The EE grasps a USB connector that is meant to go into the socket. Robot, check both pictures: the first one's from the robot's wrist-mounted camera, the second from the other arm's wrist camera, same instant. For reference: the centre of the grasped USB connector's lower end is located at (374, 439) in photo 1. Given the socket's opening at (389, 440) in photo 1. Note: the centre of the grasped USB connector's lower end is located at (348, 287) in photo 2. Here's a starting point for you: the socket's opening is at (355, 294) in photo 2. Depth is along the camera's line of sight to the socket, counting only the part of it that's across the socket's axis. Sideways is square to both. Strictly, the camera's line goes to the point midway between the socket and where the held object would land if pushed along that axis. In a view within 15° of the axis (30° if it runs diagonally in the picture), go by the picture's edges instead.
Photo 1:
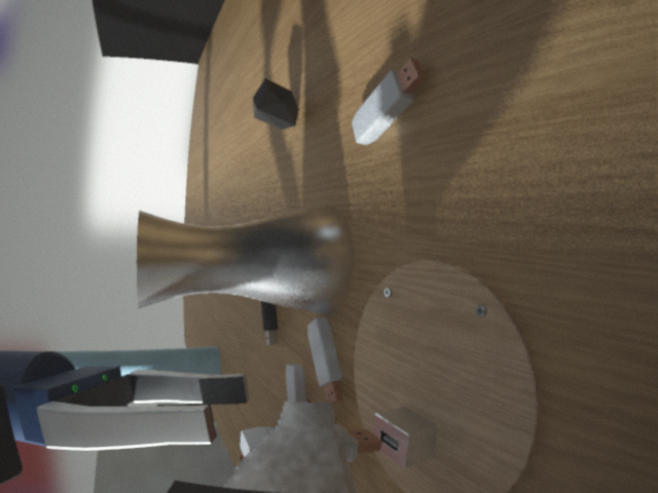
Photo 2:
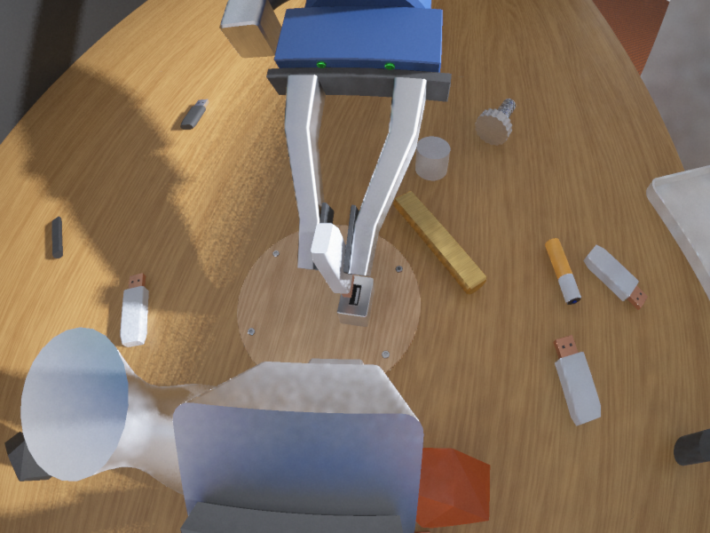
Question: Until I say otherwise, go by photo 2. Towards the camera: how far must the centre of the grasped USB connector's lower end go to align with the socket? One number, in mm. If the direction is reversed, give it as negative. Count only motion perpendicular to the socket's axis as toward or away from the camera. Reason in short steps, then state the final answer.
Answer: Photo 2: tip at (348, 287), socket at (355, 294)
Photo 1: tip at (374, 439), socket at (389, 440)
Let g be the gap along the axis, d the offset away from photo 2's camera, and s the offset to the right in photo 2
s ≈ -2.7 mm
In photo 2 it looks 4.6 mm out along the axis: 0.44 g + 0.9 d + 0.01 s = 4.6
In photo 1 it looks 5.5 mm out along the axis: 0.84 g - 0.52 d + 0.15 s = 5.5
Solving: g = 7.8 mm, d = 1.3 mm
So: 1.3
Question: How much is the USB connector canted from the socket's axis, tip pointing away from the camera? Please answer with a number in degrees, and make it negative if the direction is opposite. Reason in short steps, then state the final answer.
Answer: Tip at (348, 287)
50 mm back along its center line: (323, 240)
If it were straight, that would be at (338, 233)
The difference has a component of 3.3 px towards the camera
At about 1.94 px/mm, that's 3.3 / 1.94 = 1.7 mm
Its rear end leans asin(1.7 / 50) = 2° that way, so its tip points away from the camera
So: 2
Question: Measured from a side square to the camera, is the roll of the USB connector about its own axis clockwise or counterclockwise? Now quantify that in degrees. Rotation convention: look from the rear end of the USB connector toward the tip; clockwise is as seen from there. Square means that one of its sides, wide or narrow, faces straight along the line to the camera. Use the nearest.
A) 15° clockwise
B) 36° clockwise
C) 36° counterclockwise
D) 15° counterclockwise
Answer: B
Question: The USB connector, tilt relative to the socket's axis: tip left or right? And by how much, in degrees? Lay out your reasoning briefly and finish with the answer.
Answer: Tip at (348, 287)
50 mm back along its center line: (323, 240)
If it were straight, that would be at (338, 233)
The difference has a component of 16.6 px left
At about 2.37 px/mm, that's 16.6 / 2.37 = 7.0 mm
Its rear end leans asin(7.0 / 50) = 8° that way, so its tip points right
So: 8° right
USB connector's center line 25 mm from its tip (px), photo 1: (316, 445)
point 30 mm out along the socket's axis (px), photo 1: (323, 458)
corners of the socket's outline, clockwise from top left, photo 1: (380, 429), (398, 441), (397, 452), (380, 439)
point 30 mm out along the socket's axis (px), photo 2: (351, 267)
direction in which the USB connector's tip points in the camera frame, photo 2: [0.20, 0.44, 0.87]
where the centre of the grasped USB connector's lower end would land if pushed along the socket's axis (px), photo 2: (350, 293)
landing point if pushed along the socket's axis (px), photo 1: (390, 435)
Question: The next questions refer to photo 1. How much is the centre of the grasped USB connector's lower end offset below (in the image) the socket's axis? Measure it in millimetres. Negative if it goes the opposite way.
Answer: -2.2
